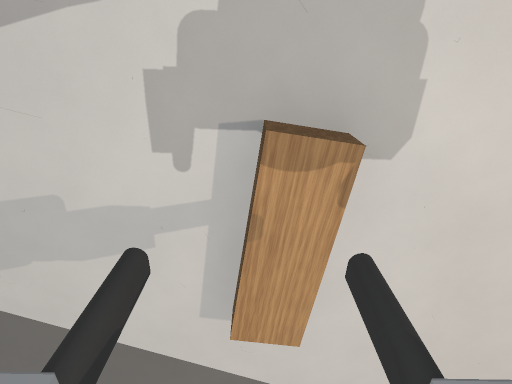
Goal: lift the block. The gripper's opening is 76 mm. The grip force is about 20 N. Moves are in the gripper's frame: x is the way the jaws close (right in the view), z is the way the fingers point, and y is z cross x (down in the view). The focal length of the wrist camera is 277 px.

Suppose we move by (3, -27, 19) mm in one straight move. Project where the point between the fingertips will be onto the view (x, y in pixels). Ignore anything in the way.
(257, 183)

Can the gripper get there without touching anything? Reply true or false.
true
